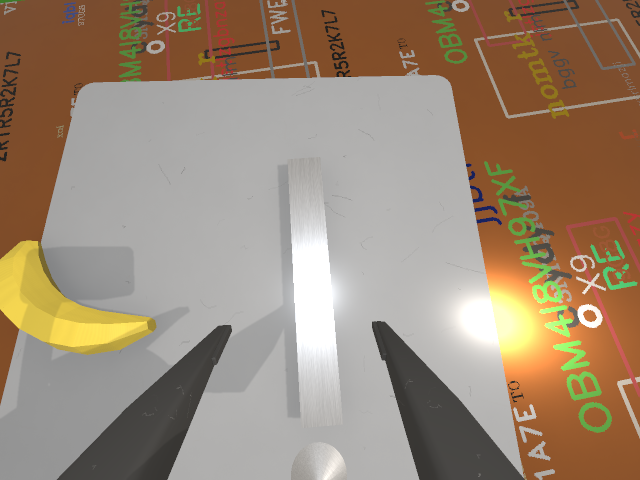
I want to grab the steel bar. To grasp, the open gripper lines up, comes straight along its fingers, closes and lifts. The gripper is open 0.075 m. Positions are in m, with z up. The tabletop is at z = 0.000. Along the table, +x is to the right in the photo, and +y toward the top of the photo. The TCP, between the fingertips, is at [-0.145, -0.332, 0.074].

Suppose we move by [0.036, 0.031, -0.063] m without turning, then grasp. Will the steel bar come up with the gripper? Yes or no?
No
